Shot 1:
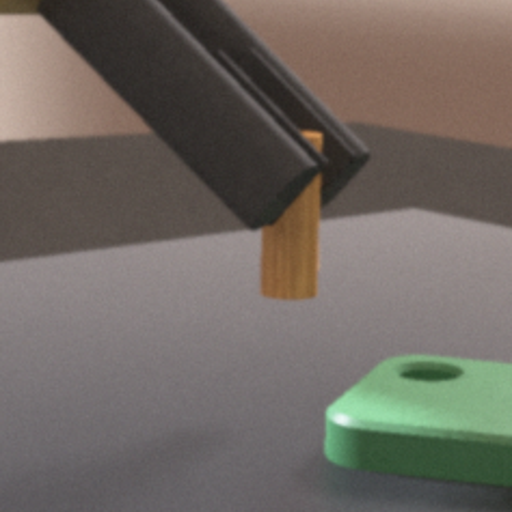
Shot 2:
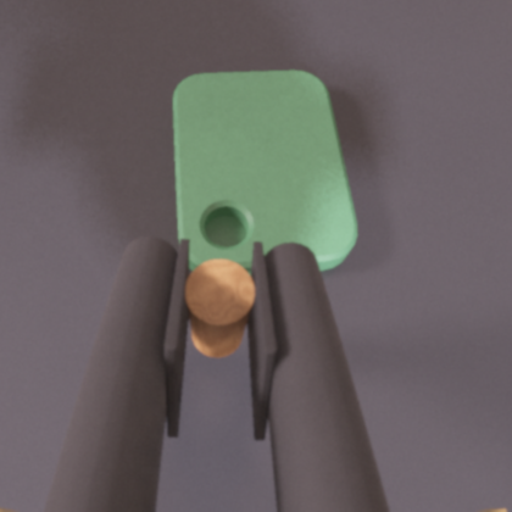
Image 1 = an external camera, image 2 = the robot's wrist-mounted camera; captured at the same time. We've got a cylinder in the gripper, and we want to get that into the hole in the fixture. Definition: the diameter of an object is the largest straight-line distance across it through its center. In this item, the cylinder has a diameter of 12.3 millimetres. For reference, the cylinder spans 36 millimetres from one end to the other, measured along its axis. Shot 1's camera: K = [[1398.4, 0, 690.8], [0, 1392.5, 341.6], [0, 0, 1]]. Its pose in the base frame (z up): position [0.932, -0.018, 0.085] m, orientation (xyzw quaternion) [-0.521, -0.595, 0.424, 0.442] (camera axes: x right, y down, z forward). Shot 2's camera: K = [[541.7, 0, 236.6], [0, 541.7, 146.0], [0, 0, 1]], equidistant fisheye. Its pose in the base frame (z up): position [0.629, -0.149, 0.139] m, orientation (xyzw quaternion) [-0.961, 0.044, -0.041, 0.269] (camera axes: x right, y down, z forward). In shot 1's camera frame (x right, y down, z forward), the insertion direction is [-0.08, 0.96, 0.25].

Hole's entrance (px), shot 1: (428, 371)
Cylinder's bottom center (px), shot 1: (289, 293)
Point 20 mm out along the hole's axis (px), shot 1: (432, 283)
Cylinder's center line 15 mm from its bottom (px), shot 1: (290, 227)
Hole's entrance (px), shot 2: (226, 224)
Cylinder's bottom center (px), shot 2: (217, 332)
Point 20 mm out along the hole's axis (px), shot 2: (229, 193)
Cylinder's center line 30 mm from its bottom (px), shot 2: (219, 300)
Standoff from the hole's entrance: 12.9 mm
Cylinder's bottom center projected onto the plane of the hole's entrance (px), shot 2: (216, 342)
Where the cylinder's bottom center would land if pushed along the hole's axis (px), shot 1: (288, 349)
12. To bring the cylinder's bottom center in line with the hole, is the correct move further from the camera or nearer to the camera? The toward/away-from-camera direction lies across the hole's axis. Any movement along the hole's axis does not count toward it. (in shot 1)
Nearer
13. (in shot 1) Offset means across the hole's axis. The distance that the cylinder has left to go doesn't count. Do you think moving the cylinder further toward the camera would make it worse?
No
